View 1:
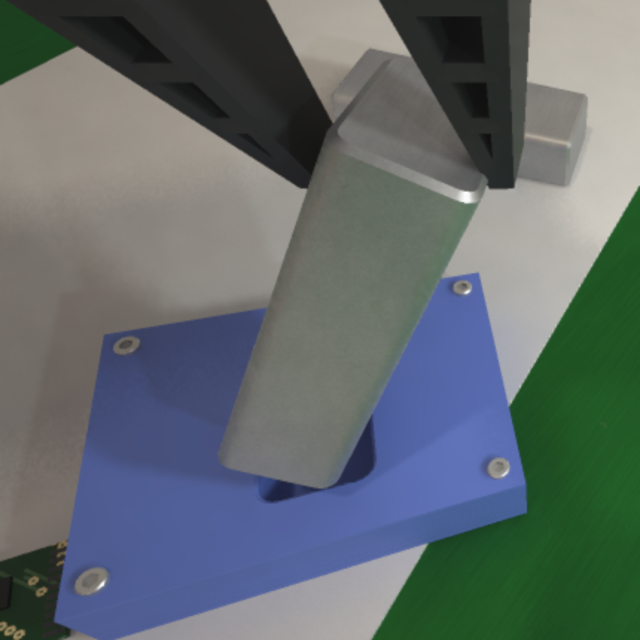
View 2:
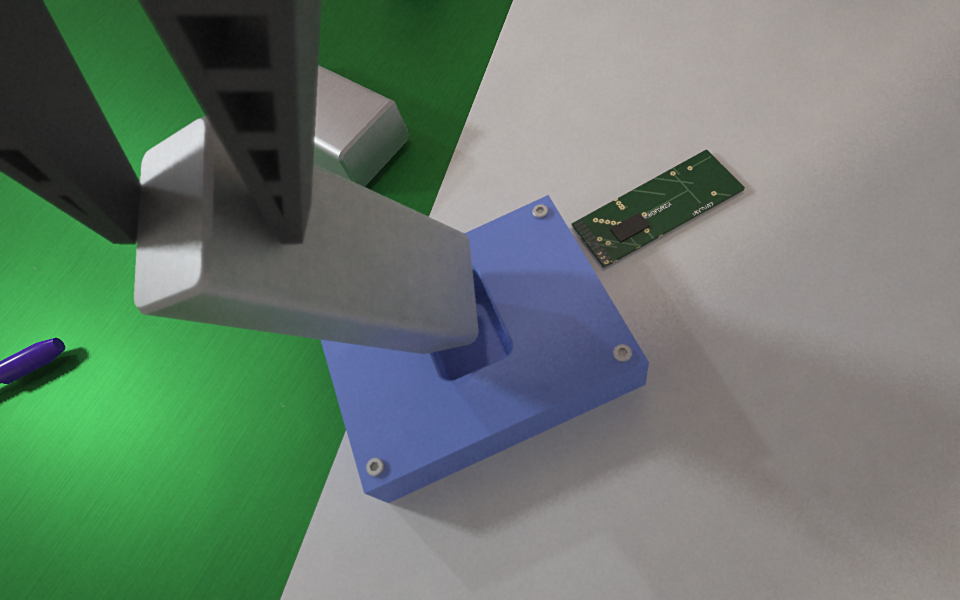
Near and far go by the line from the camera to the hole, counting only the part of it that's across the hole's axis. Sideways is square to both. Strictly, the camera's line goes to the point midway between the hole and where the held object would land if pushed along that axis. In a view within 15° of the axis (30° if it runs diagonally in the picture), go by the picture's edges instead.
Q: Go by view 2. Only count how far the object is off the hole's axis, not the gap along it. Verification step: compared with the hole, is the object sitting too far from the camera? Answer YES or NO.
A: YES

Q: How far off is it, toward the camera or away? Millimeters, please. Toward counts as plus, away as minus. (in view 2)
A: -4.5 mm

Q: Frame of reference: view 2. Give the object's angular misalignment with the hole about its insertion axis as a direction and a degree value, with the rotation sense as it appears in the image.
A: clockwise 21 deg

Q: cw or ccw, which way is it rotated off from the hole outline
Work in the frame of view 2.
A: cw

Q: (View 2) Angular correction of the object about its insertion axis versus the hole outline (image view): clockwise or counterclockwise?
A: counterclockwise

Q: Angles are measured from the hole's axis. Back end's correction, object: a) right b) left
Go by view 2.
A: a

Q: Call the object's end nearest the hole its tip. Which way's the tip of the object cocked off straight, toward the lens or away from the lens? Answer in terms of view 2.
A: Away

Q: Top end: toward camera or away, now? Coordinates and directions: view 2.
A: toward
